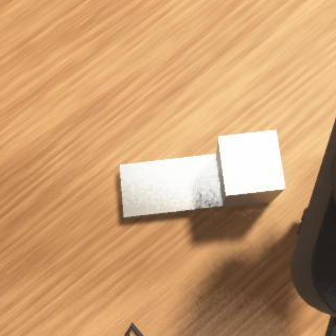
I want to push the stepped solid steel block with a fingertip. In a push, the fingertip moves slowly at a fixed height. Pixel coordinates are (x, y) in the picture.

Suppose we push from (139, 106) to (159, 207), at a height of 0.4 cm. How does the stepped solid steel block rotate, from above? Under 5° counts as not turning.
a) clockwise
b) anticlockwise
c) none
b
